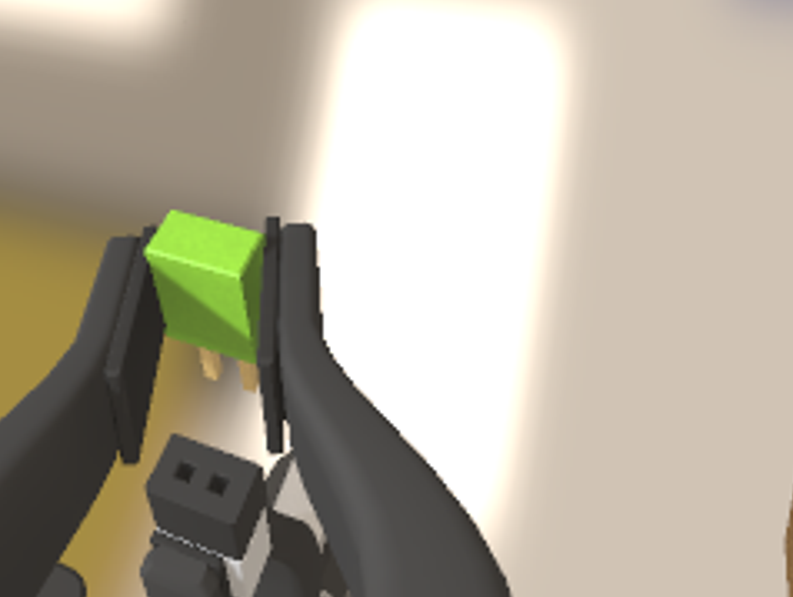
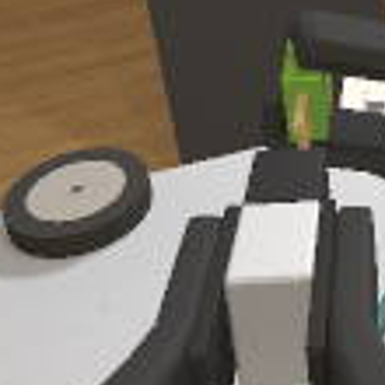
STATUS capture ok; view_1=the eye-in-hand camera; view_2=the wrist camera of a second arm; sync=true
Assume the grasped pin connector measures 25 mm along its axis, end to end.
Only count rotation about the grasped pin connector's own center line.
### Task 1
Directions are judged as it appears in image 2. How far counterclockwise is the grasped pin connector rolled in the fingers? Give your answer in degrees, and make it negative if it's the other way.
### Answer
23

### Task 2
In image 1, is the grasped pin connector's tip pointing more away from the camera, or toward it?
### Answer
away

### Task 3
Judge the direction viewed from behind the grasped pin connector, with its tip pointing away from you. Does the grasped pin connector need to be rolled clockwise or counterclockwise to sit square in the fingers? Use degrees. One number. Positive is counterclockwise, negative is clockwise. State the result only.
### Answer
23

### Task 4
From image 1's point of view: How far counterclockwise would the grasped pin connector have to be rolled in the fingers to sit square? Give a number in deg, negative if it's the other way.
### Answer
23
